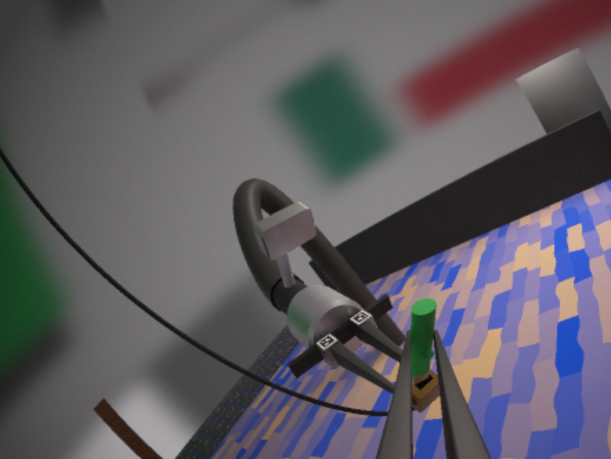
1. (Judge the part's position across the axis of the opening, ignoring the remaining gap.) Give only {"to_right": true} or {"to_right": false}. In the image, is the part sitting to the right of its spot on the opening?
{"to_right": false}

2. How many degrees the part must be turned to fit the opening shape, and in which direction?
14° counterclockwise

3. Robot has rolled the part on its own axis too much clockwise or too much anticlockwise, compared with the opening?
clockwise

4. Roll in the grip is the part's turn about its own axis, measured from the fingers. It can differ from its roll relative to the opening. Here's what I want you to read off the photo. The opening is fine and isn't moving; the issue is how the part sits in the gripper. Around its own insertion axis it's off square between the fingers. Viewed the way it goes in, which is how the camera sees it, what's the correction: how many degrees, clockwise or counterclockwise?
31 degrees clockwise

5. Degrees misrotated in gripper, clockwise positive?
-31°

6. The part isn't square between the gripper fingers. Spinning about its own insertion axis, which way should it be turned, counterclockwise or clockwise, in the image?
clockwise

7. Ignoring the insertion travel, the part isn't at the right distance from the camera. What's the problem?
It's too close to the camera.

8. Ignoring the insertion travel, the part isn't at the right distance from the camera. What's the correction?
Move it farther from the camera.

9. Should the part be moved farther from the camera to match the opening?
Yes
